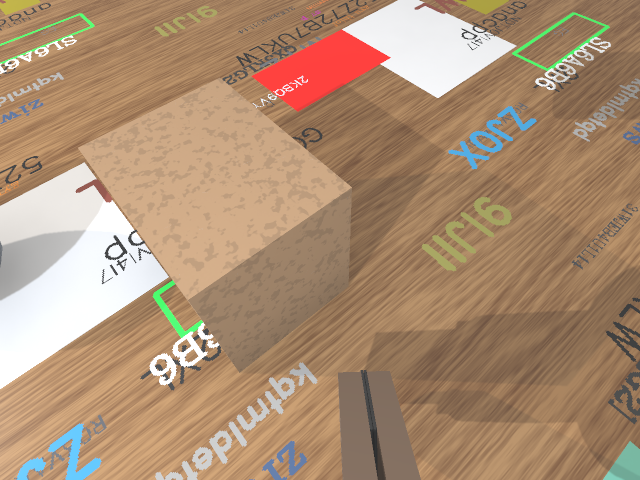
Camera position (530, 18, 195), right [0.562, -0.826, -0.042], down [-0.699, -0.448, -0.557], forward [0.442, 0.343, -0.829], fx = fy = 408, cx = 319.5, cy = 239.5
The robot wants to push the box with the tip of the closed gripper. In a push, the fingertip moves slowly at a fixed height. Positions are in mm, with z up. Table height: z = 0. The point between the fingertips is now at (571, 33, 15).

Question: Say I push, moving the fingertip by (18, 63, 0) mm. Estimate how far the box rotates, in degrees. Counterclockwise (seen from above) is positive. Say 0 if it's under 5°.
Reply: 0

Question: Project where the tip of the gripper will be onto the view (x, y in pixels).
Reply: (271, 288)

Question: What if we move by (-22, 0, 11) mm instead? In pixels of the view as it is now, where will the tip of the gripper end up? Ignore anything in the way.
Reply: (334, 438)

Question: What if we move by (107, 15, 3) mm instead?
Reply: (442, 206)
